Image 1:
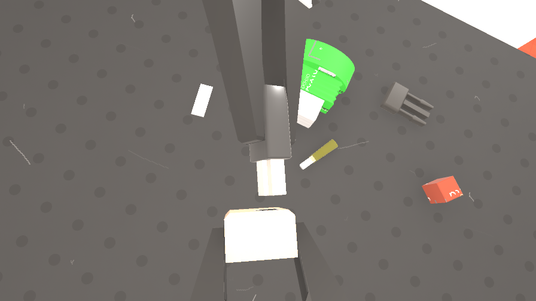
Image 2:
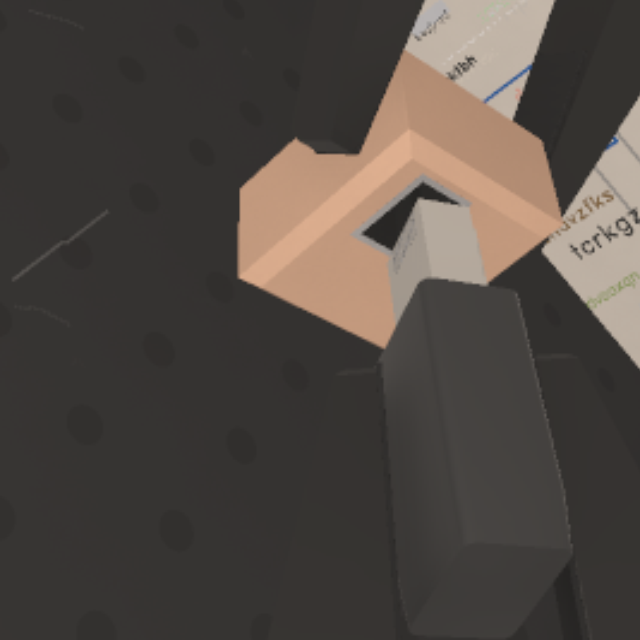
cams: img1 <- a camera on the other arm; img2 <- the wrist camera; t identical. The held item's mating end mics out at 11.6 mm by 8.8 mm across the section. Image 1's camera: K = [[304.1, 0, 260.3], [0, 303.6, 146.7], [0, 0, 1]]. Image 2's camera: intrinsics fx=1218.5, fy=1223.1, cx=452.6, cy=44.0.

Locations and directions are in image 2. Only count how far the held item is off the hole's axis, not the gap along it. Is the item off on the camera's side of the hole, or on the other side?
the camera's side
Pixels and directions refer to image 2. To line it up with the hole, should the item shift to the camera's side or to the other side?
the other side
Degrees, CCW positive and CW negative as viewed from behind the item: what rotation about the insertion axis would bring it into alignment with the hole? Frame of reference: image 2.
-23°
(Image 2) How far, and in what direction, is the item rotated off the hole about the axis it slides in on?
23 degrees counterclockwise
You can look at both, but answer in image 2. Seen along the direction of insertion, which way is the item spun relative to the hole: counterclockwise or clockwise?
It's spun counterclockwise.
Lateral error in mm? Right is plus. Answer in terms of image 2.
1.8 mm
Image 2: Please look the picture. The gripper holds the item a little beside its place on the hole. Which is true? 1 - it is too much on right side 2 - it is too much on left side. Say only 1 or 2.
1
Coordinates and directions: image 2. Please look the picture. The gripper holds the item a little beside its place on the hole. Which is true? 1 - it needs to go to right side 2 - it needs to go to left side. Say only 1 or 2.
2
